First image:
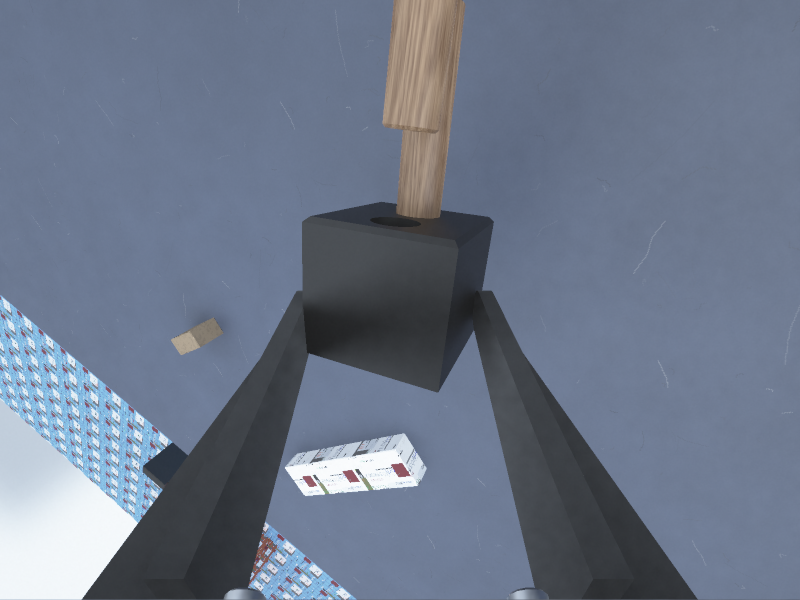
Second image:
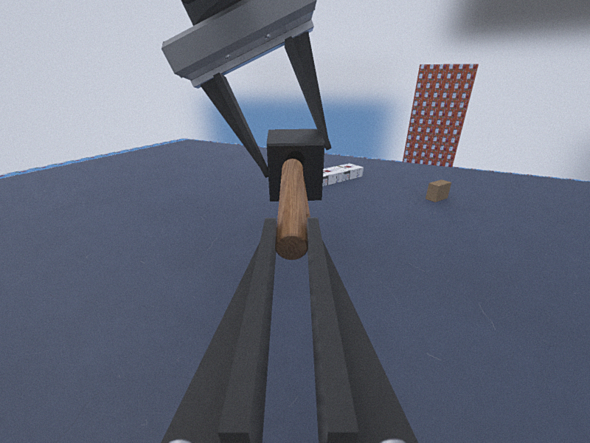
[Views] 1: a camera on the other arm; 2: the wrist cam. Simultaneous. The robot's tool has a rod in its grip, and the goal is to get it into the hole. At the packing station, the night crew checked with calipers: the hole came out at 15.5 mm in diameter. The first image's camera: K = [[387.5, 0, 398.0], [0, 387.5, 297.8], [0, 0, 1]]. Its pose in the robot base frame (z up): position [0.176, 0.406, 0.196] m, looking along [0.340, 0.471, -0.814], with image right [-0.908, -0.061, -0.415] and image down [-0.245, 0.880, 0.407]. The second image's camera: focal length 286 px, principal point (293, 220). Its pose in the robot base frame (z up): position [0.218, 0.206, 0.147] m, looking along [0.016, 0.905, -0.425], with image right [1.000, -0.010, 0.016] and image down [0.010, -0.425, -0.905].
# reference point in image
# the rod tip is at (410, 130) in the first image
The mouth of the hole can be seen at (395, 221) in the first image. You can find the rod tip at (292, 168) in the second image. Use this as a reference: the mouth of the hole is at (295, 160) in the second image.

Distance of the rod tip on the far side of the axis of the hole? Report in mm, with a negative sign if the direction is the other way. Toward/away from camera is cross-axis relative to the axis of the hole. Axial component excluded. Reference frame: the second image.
-3.4
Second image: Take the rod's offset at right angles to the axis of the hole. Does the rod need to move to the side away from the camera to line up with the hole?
Yes
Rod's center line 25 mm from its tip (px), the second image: (292, 182)
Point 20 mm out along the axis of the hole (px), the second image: (296, 169)
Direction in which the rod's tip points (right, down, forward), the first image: [-0.12, 0.92, 0.38]
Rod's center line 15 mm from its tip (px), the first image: (417, 66)
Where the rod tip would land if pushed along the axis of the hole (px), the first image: (402, 224)
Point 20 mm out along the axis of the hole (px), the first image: (401, 151)
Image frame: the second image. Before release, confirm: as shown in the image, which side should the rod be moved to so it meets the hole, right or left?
Right
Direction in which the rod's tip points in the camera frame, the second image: [0.00, -0.53, 0.85]
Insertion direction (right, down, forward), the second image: [-0.04, -0.53, 0.85]
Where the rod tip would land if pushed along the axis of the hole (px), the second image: (291, 156)
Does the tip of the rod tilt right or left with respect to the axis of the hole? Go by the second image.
Right
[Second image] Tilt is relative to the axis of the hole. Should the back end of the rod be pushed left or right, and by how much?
Right, 2°
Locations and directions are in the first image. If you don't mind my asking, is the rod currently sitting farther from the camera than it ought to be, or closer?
closer
